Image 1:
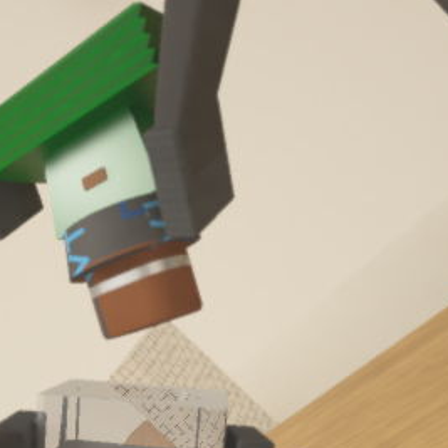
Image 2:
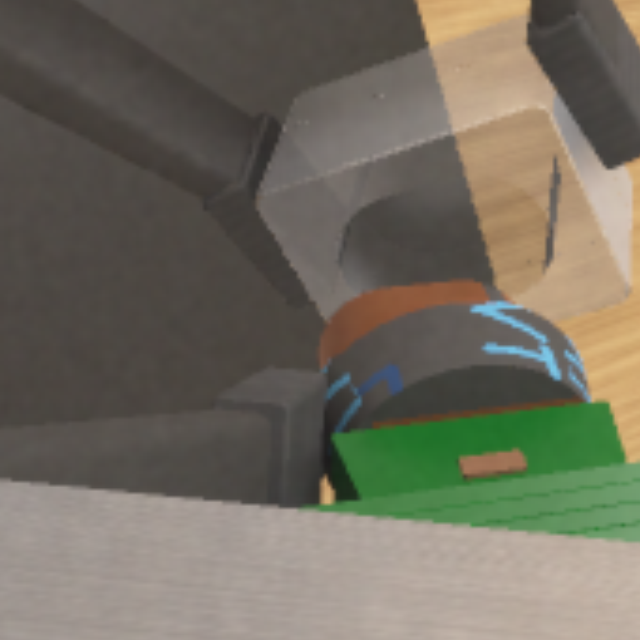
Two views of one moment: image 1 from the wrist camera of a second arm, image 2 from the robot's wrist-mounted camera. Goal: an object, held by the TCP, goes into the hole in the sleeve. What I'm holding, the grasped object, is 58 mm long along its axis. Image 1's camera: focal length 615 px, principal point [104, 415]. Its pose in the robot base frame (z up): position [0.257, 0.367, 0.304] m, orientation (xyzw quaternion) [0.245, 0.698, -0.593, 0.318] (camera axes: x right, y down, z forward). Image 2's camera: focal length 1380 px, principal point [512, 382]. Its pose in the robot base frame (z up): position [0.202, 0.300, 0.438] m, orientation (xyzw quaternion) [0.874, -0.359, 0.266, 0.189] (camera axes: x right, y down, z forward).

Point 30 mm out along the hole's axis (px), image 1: [147, 262]
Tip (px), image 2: [420, 339]
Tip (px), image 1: [153, 325]
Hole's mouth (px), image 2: [444, 250]
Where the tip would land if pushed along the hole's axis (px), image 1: [148, 392]
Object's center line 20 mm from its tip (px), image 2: [457, 431]
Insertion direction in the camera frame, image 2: [0.08, -0.65, 0.76]
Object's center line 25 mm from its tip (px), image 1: [122, 221]
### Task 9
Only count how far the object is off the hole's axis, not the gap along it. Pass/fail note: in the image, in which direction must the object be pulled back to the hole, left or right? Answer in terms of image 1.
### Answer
Left
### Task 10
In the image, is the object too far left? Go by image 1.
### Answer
No
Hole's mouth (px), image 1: [139, 392]
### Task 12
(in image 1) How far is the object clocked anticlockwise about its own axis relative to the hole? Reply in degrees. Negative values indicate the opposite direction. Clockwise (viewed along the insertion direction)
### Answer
-26
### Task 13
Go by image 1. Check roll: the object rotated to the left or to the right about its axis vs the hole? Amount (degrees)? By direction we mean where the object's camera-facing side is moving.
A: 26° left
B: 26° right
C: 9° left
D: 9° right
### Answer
A
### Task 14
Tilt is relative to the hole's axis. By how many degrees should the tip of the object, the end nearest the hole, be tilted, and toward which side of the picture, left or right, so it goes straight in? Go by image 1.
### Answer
20° to the left
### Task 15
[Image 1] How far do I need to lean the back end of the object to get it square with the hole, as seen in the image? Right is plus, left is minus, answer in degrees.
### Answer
20°
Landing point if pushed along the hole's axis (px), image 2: [435, 265]
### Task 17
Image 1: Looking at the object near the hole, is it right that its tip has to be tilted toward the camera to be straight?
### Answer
No
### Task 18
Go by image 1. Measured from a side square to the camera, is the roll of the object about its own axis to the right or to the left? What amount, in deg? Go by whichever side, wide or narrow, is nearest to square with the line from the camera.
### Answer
32° left
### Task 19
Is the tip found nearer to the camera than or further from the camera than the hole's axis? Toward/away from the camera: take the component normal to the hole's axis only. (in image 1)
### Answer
Further
